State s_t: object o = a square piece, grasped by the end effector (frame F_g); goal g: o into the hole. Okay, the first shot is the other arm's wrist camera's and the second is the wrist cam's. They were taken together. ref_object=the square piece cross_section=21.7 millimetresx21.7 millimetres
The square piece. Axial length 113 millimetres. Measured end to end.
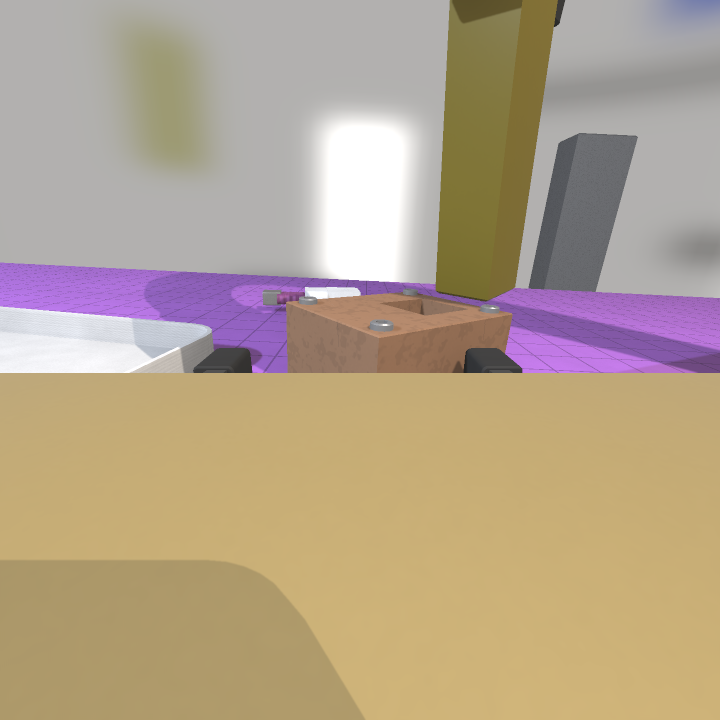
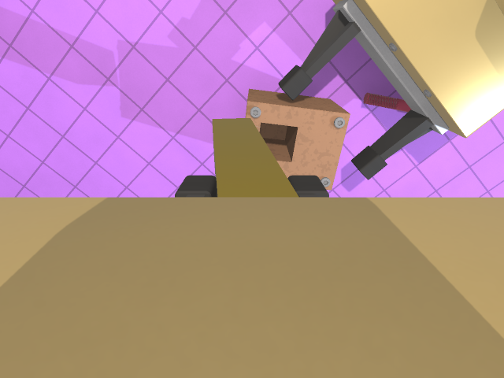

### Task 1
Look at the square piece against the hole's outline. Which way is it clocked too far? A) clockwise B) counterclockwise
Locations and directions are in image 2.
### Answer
B
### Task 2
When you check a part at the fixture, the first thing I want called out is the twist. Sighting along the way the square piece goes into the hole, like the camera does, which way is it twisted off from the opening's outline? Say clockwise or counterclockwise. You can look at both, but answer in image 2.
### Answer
counterclockwise
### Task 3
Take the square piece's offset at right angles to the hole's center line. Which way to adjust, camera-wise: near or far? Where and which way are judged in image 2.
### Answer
Far.
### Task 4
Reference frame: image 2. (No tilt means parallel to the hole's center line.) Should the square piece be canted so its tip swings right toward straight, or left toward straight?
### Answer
Right
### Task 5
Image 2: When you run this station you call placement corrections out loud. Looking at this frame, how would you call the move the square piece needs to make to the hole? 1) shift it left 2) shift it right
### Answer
2
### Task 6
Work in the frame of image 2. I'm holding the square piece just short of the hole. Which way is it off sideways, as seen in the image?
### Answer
Left.
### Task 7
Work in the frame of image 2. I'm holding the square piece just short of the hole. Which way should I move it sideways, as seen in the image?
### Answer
Right.
